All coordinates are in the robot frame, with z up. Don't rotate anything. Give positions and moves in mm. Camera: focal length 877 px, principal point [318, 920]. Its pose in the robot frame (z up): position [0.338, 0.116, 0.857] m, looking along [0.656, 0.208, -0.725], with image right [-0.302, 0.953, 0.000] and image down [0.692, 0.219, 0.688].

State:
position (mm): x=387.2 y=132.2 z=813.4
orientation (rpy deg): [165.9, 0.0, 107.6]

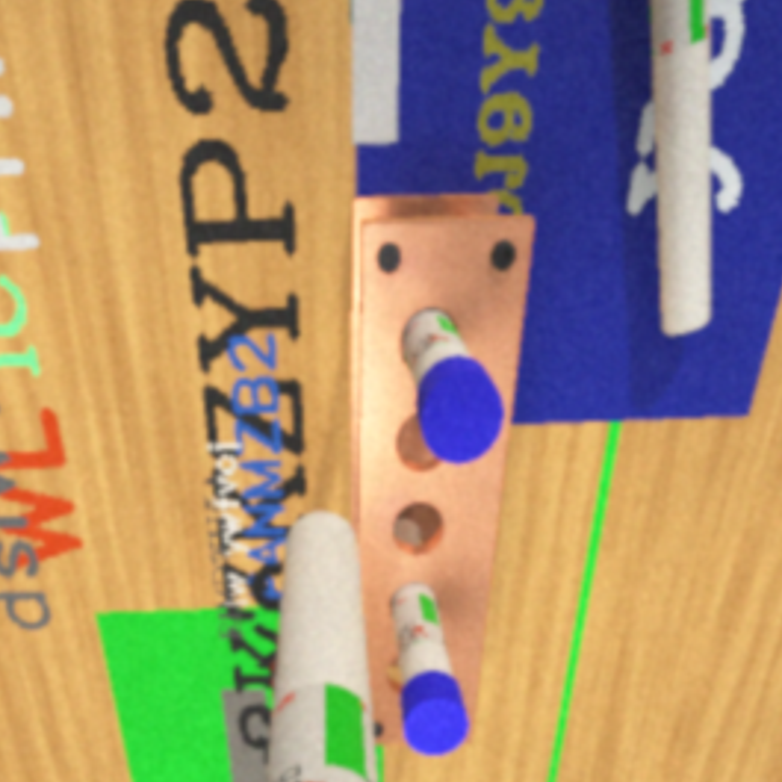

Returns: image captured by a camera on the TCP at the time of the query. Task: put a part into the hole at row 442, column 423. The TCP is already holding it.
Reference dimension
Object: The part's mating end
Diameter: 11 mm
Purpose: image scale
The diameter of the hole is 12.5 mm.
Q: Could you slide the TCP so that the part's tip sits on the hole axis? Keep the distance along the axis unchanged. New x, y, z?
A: x=386.8 y=156.1 z=813.4

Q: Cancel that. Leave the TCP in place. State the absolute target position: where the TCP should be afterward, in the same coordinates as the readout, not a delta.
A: x=387.2 y=132.2 z=813.4

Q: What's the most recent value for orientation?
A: [165.9, 0.0, 107.6]
